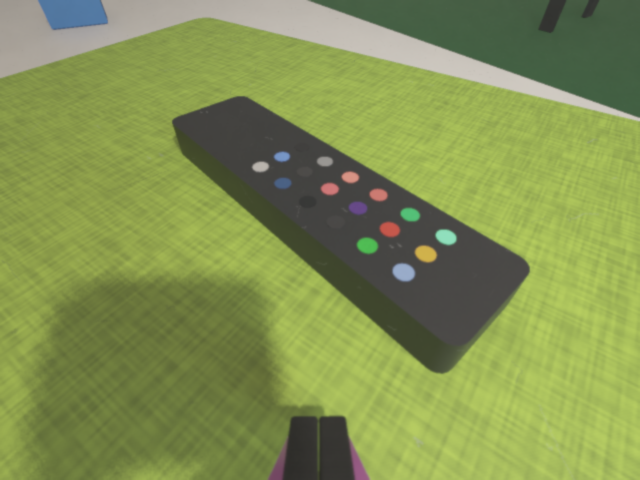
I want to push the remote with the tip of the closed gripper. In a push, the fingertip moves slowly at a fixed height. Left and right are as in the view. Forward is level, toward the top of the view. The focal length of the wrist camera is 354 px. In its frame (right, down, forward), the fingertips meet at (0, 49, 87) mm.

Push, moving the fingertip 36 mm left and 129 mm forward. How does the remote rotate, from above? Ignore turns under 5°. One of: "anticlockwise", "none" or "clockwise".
clockwise
